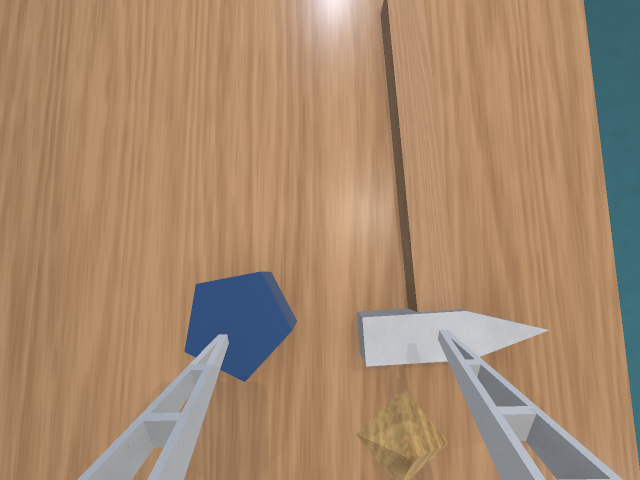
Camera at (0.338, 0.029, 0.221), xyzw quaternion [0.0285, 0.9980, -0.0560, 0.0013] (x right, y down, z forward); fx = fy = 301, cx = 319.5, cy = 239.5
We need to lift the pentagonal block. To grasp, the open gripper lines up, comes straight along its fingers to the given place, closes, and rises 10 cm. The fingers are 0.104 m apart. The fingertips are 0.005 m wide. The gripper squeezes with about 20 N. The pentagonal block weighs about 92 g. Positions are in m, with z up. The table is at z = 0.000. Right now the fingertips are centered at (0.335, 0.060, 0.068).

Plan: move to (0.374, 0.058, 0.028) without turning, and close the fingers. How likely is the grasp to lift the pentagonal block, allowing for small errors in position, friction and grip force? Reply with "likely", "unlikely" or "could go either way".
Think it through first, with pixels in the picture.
Open fingertips: (183, 325) and (350, 321)
Their height above the table: 0.028 m
Way in: clear.
The fingers overlap it by 0.012 m from their tips.
Width at the pads: 0.061 m
Once gripped, the pads press on it about 20° from head-on.
Weight: about 92 g
Center of mass: (243, 318)
The pads can hold that.
Answer: likely

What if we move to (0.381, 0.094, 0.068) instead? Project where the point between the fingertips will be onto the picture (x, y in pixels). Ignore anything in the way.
(240, 415)

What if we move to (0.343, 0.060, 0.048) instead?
(317, 330)

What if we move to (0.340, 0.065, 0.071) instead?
(322, 348)

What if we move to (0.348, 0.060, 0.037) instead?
(308, 326)
